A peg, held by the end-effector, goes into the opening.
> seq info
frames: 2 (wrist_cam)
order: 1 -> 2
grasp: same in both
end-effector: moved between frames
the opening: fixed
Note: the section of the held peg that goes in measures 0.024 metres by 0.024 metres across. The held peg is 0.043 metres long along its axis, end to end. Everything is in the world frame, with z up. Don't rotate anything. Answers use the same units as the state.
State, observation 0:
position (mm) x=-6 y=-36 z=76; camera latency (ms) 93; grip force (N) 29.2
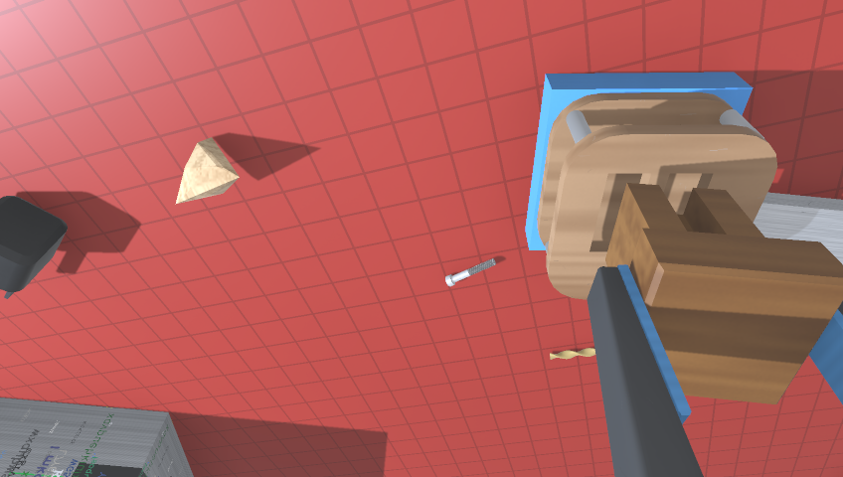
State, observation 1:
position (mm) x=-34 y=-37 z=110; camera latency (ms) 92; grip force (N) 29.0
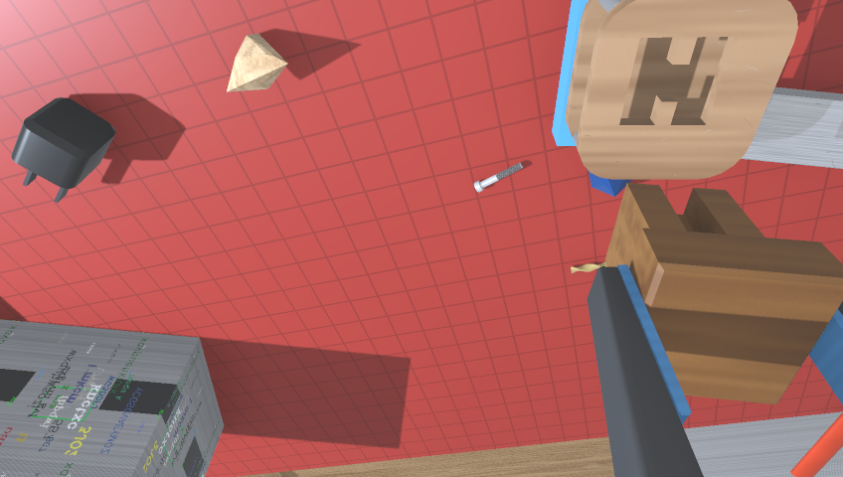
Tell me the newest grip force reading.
29.0 N

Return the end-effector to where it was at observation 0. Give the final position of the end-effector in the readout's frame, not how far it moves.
x=-6 y=-36 z=76

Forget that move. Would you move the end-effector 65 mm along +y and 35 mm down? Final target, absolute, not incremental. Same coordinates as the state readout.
x=-34 y=28 z=75
